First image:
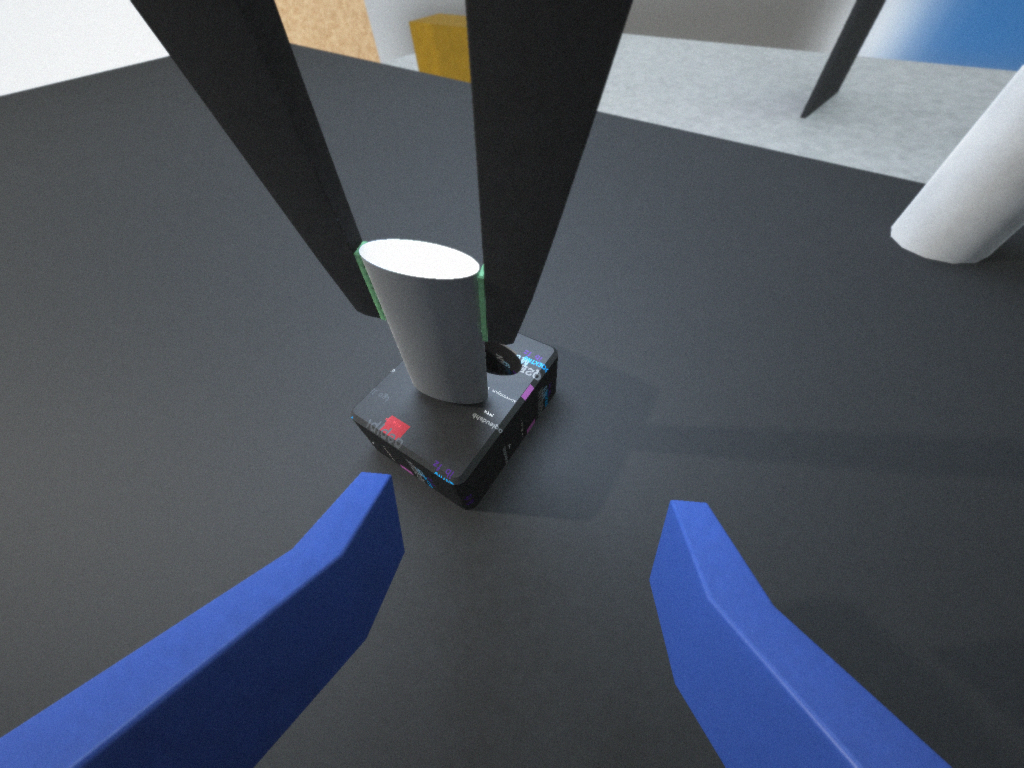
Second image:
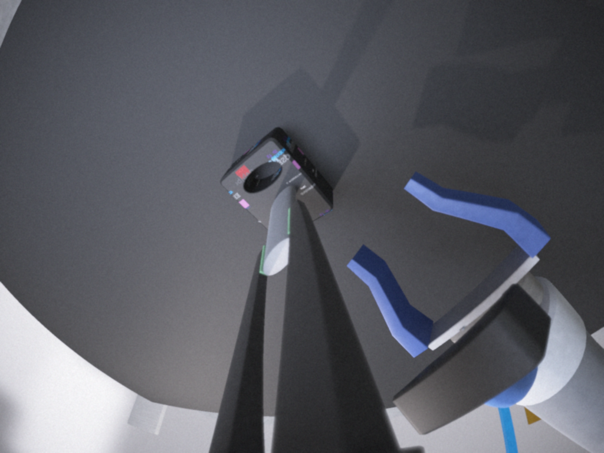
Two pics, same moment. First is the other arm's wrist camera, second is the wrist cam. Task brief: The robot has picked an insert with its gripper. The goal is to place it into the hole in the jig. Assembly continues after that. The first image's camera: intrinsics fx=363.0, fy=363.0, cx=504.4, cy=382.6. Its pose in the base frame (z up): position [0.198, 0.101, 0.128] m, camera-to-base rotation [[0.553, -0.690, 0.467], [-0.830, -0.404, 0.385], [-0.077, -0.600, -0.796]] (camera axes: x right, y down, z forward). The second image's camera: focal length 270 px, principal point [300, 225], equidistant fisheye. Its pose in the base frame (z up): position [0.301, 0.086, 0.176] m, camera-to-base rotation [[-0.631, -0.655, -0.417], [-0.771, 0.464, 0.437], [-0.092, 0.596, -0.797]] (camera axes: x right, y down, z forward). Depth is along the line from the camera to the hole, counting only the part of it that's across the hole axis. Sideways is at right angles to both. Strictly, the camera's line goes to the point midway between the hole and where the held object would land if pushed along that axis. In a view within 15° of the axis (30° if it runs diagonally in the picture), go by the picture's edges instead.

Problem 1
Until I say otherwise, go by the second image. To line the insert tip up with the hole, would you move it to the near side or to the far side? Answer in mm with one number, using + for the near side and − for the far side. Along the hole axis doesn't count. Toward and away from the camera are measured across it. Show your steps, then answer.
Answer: The second image: tip at [283, 202], hole at [262, 178]
The first image: tip at [449, 387], hole at [485, 353]
Let g be the gap along the axis, d the offset away from the second image's camera, and s the offset to the right in the second image
s ≈ 18.2 mm
In the second image it looks 8.5 mm out along the axis: 0.5 g + 0.86 d - 0.09 s = 8.5
In the first image it looks -9.6 mm out along the axis: 0.67 g + 0.17 d - 0.72 s = -9.6
Solving: g = 2.6 mm, d = 10.3 mm
So: +10.3

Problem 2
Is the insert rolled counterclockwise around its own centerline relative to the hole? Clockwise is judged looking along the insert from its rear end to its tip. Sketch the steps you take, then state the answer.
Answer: Across its tip, its midline runs from [275, 198] to [289, 205]
Matched to the hole, that would run from [277, 196] to [288, 207]
So it's rolled about 19° counterclockwise
So: yes

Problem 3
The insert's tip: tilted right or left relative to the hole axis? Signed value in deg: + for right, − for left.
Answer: -5

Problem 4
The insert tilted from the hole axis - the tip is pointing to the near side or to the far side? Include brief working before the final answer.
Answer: Tip at [283, 202]
50 mm back along its center line: [279, 250]
If it were straight, that would be at [268, 254]
The difference has a component of 6.2 px to the near side
At about 1.44 px/mm, that's 6.2 / 1.44 = 4.3 mm
Its rear end leans asin(4.3 / 50) = 5° that way, so its tip points to the far side
So: far side
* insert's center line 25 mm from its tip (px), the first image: [439, 343]
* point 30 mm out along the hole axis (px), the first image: [473, 290]
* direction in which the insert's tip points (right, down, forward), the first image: [0.00, 0.52, 0.85]
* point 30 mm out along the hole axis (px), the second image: [250, 202]
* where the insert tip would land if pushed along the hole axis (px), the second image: [283, 200]
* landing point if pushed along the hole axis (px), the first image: [451, 392]

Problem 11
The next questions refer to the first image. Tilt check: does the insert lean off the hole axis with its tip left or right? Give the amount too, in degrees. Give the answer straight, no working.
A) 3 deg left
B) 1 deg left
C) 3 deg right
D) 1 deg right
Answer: A

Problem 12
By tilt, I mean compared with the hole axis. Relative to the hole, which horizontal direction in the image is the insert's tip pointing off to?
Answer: Left
